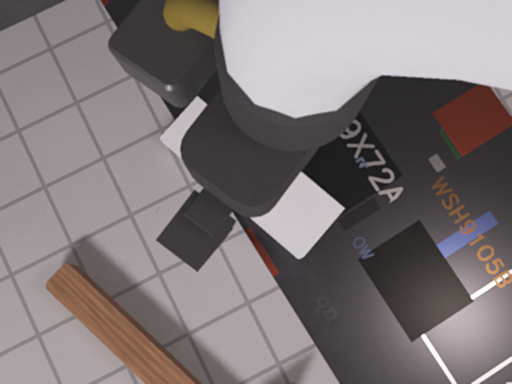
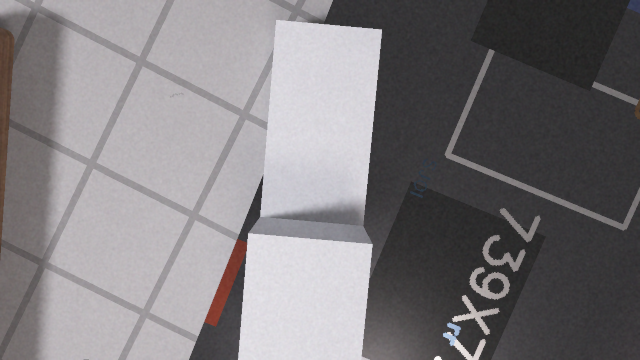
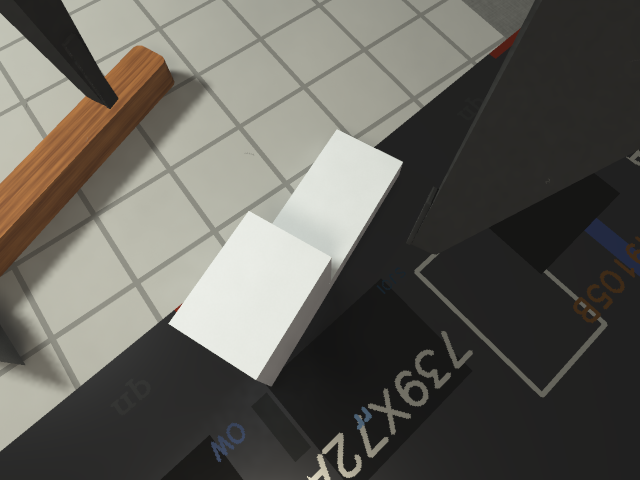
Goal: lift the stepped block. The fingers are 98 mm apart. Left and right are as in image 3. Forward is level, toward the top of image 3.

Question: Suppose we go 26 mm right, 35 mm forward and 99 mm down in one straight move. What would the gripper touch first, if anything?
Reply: Nothing
